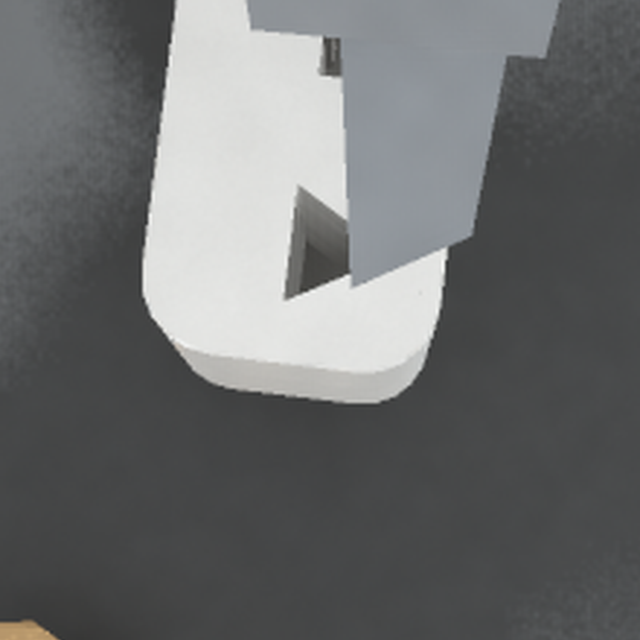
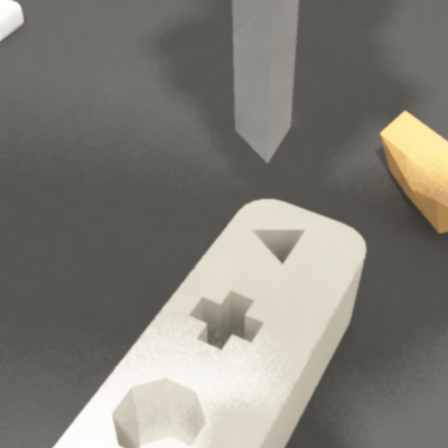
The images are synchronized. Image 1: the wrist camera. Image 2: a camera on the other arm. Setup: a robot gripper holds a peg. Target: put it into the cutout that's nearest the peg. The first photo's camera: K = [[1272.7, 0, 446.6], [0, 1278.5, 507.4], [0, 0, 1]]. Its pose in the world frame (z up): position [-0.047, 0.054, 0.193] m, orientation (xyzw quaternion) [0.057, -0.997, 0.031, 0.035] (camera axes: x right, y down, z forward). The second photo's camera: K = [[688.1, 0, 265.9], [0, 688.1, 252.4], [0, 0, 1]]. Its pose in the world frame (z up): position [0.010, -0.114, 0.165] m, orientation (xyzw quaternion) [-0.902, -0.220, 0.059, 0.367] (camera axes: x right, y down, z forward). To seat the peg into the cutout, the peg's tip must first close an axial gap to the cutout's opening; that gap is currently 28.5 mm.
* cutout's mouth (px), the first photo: (324, 247)
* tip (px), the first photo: (394, 229)
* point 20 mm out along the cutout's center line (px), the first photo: (320, 200)
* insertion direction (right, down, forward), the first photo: [-0.07, 0.06, 1.00]
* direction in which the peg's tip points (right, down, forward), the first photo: [-0.06, 0.19, 0.98]
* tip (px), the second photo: (264, 139)
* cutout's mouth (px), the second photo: (280, 241)
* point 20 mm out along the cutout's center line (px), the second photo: (285, 186)
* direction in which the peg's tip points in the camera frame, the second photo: [-0.02, 0.59, 0.81]
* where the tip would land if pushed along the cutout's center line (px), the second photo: (259, 220)
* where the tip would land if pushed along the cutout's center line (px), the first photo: (387, 289)
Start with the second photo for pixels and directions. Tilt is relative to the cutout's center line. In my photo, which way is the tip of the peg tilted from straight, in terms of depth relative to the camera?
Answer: Away from the camera
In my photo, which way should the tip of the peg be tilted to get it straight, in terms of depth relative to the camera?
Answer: Toward the camera
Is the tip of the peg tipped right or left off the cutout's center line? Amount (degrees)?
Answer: right, 1 deg
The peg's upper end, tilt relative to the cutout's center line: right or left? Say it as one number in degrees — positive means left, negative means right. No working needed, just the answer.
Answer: 1
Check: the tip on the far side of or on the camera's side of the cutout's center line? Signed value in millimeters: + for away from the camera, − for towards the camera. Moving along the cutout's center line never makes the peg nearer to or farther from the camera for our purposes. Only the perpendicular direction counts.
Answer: 7.5
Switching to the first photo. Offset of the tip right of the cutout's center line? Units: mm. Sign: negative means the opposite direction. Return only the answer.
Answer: 8.2
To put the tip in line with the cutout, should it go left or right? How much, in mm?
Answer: left, 8.2 mm
